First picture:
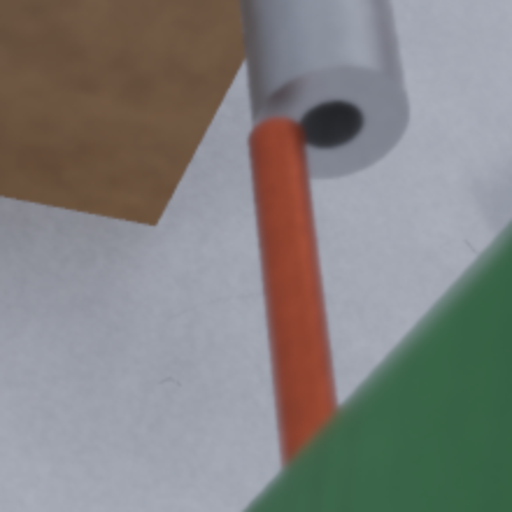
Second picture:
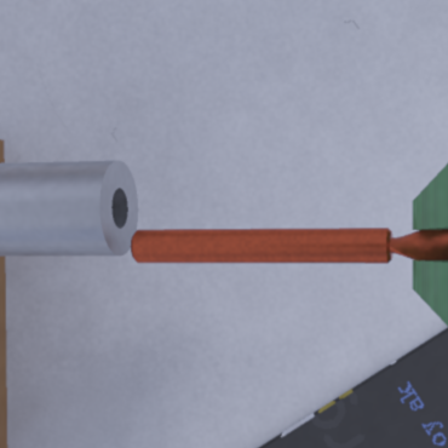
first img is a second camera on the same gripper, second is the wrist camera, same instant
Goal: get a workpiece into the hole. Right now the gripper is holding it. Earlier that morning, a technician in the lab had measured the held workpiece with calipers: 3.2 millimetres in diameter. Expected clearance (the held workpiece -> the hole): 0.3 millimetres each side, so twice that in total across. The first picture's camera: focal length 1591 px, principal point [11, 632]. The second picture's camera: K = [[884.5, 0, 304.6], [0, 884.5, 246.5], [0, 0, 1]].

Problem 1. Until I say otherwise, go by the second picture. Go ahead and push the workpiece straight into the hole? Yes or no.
No. Move the workpiece 4 mm toward the top of the picture. Then slide it straight in.
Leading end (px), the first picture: [275, 133]
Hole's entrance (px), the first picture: [331, 125]
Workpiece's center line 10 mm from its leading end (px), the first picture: [291, 270]
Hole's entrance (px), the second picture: [120, 208]
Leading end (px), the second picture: [135, 246]
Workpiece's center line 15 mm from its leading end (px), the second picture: [292, 245]
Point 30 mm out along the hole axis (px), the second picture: [443, 204]
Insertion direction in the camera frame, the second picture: [-0.98, 0.00, 0.20]
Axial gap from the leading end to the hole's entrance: 1 mm
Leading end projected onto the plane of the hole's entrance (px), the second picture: [121, 246]
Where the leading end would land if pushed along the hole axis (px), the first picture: [273, 114]
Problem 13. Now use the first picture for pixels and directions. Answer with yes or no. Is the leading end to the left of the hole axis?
Yes
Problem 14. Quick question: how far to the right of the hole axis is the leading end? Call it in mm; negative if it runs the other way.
-3
